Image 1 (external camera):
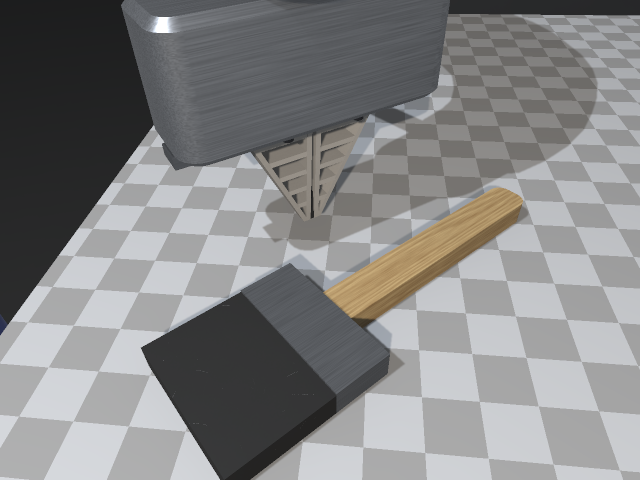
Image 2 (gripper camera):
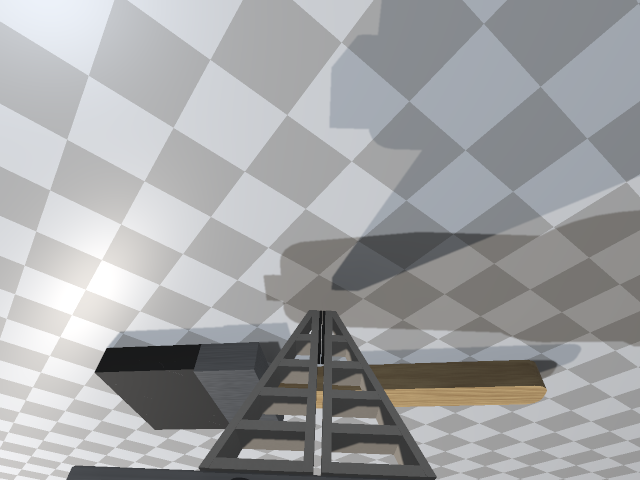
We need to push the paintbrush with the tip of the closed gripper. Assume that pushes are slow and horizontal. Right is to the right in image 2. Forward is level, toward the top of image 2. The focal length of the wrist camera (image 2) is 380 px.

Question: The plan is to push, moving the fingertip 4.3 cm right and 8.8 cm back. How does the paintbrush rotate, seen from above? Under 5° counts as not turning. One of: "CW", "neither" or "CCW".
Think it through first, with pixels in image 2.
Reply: The push goes from (322, 316) to (404, 419).
In image 2, it goes mostly down.
The center of mass is at (270, 389).
The push's line passes right of the center of mass.
Pushing down, right of the center of mass, turns it clockwise.
Answer: CW

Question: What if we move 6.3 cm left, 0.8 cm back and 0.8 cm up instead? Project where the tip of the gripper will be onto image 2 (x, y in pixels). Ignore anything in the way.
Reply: (150, 341)

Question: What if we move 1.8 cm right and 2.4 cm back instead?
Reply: (365, 352)
